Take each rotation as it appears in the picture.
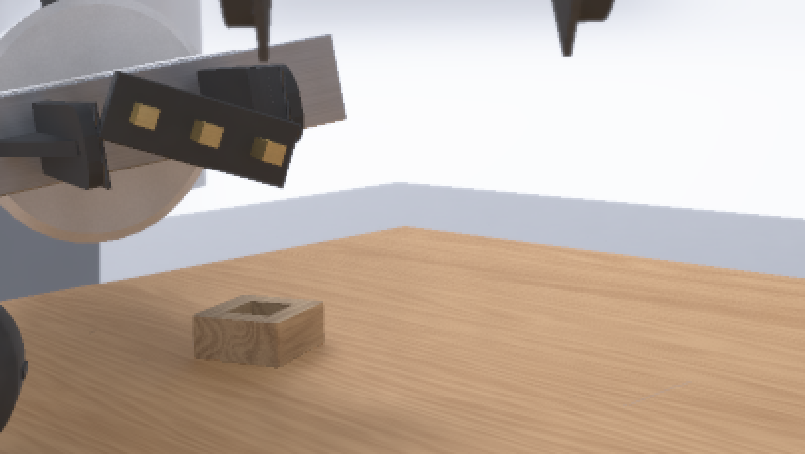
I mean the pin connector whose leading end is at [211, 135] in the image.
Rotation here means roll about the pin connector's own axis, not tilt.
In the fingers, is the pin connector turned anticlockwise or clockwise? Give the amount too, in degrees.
Clockwise, 26.9°
